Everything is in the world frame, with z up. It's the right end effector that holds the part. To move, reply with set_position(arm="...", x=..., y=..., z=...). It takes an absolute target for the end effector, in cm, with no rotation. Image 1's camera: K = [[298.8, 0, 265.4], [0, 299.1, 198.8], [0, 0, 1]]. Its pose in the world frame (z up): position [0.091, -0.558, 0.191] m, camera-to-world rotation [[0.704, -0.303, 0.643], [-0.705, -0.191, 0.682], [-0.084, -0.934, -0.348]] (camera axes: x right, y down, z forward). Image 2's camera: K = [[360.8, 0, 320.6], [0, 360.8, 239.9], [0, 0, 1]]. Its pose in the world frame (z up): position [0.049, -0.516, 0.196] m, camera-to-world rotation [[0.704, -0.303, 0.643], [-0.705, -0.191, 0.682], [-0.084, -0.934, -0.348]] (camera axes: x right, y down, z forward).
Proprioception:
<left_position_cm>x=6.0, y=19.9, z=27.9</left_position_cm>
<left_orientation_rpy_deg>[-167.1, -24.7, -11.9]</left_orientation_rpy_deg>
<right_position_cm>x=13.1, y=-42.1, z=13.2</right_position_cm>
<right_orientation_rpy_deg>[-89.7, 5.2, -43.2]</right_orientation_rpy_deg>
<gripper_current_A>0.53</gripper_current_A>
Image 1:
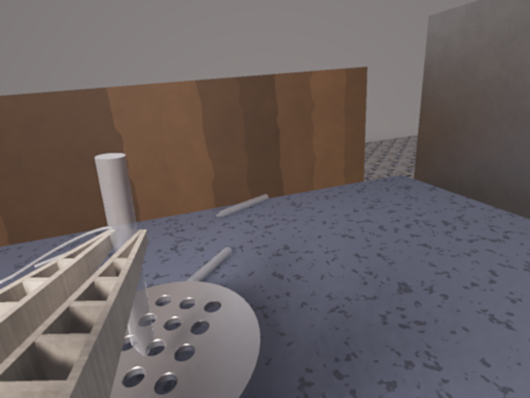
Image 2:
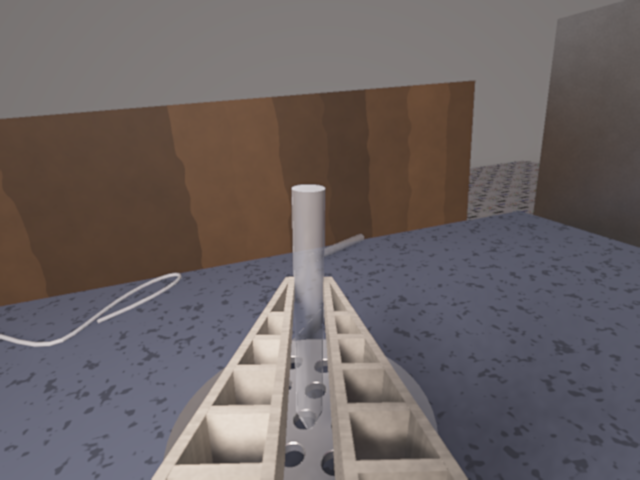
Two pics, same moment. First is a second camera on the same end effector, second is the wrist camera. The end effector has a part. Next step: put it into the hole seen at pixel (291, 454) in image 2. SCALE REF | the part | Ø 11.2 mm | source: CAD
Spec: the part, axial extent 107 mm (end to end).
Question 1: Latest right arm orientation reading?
[-89.7, 5.2, -43.2]
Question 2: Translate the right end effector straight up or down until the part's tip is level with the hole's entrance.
set_position(arm="right", x=13.1, y=-42.1, z=11.7)
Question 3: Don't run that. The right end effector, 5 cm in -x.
set_position(arm="right", x=8.1, y=-42.1, z=13.2)
